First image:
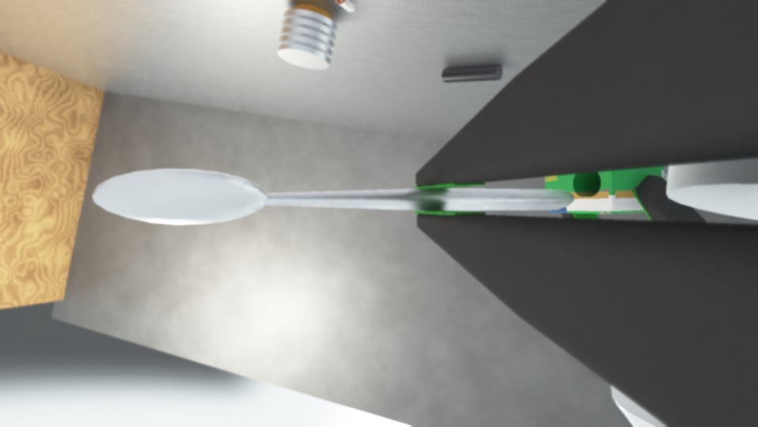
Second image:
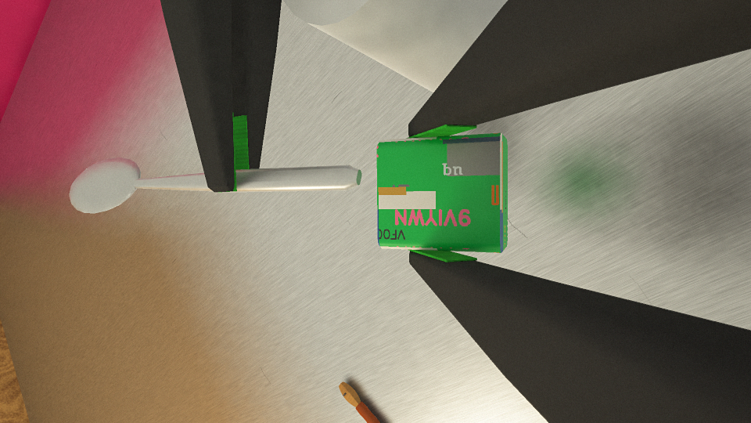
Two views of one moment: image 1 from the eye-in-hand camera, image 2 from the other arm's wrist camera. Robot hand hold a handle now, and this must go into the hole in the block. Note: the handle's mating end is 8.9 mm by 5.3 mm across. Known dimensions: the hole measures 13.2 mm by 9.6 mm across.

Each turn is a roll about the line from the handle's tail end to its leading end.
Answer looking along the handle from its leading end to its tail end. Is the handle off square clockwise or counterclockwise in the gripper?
Clockwise
